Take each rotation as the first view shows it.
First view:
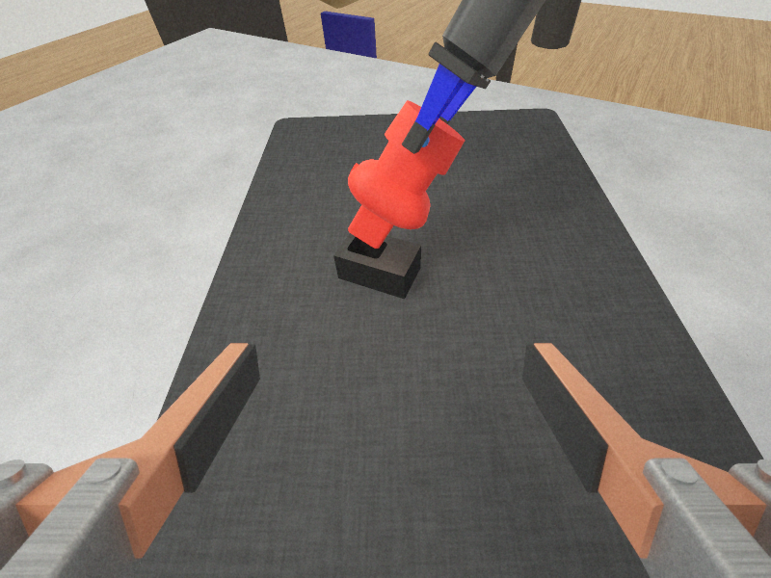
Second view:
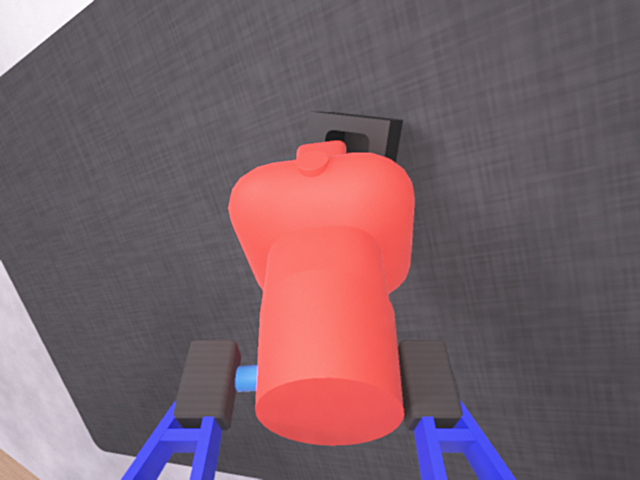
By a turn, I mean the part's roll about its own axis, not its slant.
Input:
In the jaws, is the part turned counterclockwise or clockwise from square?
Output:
counterclockwise
